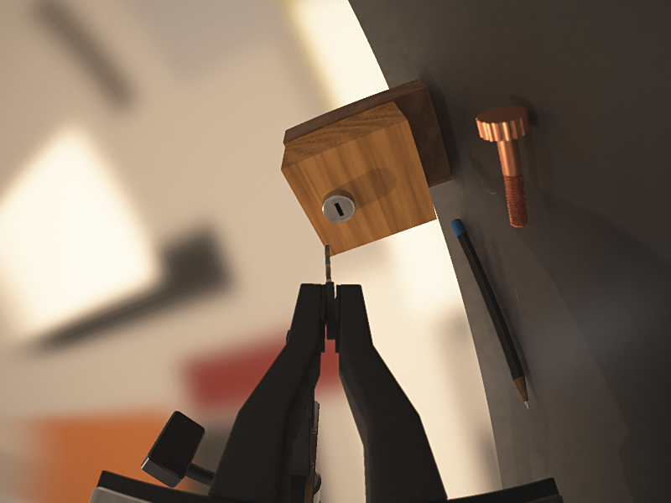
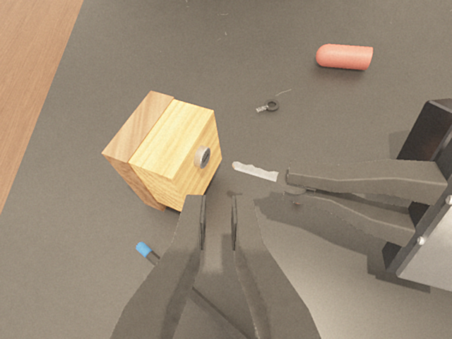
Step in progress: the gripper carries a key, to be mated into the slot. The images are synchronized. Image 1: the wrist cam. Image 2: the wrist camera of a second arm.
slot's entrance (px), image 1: [339, 209]
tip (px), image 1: [326, 245]
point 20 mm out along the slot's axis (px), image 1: [341, 232]
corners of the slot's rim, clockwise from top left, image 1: [334, 203], [338, 202], [344, 214], [340, 216]
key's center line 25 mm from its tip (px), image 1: [328, 280]
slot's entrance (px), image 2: [205, 158]
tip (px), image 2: [232, 163]
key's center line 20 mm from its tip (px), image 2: [259, 171]
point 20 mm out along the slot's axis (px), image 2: [229, 166]
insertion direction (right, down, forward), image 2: [-0.91, -0.32, 0.28]
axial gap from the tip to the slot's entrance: 24.0 mm
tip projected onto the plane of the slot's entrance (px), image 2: [203, 153]
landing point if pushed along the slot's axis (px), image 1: [325, 217]
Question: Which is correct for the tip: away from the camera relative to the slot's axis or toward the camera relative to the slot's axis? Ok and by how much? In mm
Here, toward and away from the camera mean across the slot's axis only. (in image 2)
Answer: 8.5 mm toward
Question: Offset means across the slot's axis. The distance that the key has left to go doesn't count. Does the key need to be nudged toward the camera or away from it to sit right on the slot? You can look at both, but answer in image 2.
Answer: Away from it
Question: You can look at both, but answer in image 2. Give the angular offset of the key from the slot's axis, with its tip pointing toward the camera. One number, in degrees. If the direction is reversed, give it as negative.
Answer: 2
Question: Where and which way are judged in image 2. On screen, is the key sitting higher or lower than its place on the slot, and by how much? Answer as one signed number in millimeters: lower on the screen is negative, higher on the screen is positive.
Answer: +2.6 mm
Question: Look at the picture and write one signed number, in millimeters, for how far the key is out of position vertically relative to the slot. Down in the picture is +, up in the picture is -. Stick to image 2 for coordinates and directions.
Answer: -2.6 mm
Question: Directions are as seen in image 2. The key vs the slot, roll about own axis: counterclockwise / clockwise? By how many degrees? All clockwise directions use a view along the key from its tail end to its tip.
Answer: 24 deg clockwise
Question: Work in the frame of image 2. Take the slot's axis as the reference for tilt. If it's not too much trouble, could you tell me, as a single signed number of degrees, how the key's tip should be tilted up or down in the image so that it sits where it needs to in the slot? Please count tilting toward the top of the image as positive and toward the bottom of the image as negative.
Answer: +2°
